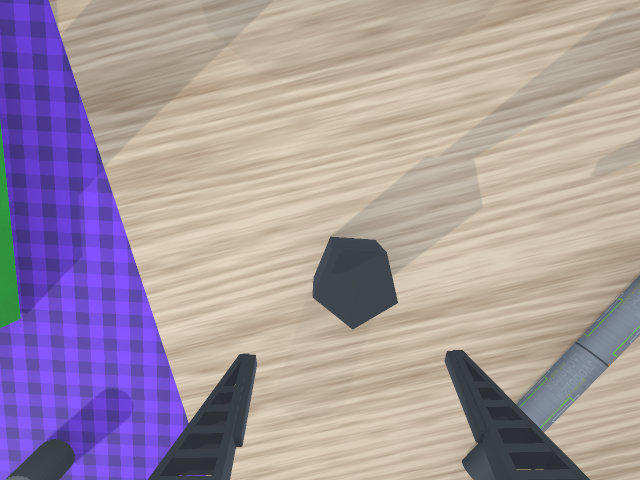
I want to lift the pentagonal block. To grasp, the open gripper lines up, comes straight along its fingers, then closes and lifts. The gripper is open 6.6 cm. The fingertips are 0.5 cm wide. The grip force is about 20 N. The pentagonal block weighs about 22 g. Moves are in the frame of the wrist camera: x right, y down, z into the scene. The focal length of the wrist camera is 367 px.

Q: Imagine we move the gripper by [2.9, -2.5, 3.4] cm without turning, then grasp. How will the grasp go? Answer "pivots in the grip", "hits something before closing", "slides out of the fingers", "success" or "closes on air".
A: hits something before closing

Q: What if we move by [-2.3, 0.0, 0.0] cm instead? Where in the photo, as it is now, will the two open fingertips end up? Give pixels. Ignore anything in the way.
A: [192, 358] and [380, 355]
